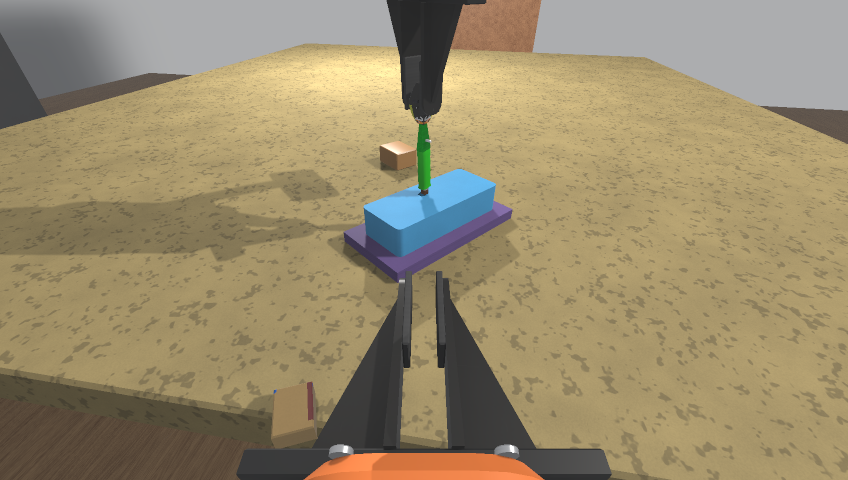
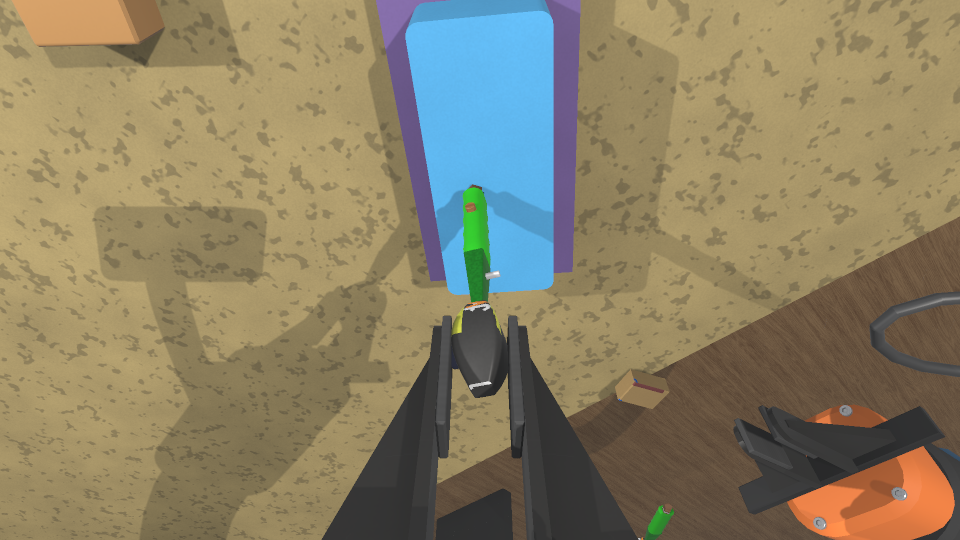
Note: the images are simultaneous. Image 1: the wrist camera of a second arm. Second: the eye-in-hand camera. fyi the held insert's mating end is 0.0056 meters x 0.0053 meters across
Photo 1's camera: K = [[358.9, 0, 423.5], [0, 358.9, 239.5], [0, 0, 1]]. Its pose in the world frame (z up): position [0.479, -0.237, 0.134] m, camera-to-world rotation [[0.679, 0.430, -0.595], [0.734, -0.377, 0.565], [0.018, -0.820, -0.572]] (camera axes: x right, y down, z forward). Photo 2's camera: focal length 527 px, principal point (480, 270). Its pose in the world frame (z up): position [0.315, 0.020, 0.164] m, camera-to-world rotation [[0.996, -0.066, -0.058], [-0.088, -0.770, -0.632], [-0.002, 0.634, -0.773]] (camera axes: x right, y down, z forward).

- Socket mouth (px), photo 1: (422, 194)
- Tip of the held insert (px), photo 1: (424, 192)
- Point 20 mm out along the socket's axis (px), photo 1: (422, 169)
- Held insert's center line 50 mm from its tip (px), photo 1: (423, 127)
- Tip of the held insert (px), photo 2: (474, 190)
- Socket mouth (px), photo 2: (474, 196)
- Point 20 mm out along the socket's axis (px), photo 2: (473, 229)
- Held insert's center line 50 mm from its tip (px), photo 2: (478, 299)
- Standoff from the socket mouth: 0.0004 m
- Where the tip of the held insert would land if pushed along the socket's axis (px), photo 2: (474, 190)
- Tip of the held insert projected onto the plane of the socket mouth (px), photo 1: (424, 193)
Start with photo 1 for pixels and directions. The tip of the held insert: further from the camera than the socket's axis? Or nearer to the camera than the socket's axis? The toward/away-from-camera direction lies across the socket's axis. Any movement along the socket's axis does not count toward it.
Further
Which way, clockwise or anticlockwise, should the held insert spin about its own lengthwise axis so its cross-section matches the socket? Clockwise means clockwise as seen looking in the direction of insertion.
Clockwise
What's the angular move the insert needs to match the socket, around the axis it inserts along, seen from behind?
10 degrees clockwise
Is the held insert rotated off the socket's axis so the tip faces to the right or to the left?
Right
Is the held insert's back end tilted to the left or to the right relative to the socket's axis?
Left
